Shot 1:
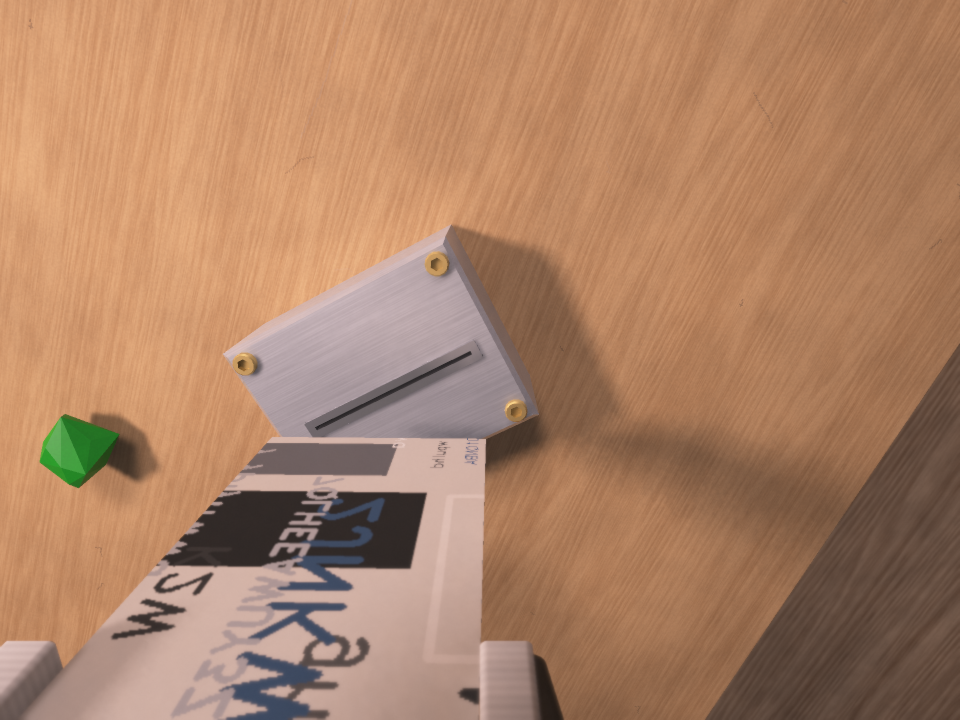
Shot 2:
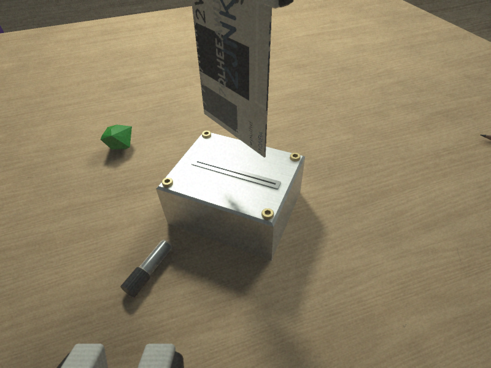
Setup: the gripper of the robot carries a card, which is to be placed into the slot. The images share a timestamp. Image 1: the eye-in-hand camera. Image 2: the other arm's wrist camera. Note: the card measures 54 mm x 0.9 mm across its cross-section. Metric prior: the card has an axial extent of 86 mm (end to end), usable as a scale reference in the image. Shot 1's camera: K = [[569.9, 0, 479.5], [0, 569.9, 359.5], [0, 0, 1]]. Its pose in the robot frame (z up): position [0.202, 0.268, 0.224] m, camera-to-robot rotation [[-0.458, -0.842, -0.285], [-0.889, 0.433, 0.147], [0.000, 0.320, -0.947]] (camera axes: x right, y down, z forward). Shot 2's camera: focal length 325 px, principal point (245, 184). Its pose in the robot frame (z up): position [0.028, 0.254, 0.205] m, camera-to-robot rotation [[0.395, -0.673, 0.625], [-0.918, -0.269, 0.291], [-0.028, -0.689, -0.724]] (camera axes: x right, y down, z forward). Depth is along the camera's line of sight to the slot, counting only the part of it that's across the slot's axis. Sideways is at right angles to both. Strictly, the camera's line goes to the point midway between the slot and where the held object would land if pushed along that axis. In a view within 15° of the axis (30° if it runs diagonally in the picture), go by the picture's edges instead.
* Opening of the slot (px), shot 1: (391, 391)
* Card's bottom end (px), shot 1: (378, 439)
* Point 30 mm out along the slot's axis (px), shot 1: (374, 435)
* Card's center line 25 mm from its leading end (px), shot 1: (356, 488)
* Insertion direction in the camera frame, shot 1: [0.00, -0.32, 0.95]
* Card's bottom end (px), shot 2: (232, 133)
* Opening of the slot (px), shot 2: (234, 172)
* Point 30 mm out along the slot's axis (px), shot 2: (231, 133)
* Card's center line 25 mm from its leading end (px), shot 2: (230, 92)
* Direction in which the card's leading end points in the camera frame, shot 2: [0.01, 0.72, 0.69]
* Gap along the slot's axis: 31.0 mm
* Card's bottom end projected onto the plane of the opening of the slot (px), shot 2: (235, 173)
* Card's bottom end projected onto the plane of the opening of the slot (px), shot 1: (396, 393)
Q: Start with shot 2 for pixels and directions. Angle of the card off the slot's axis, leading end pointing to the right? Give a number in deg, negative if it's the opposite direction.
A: -1
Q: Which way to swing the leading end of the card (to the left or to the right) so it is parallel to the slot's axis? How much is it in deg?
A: Right, 1 degree
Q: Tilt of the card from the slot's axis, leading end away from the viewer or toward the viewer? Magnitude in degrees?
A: Toward, 2 degrees
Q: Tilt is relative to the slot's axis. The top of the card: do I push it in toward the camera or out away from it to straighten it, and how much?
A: In toward the camera, 2 degrees
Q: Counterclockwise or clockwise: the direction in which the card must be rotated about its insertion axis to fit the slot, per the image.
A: counterclockwise
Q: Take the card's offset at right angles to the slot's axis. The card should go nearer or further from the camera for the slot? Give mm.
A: Further, 1.3 mm.
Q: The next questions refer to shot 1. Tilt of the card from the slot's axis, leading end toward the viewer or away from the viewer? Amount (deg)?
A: Away, 2 degrees
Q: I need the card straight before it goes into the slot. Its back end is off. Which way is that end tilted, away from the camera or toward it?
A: Toward the camera.
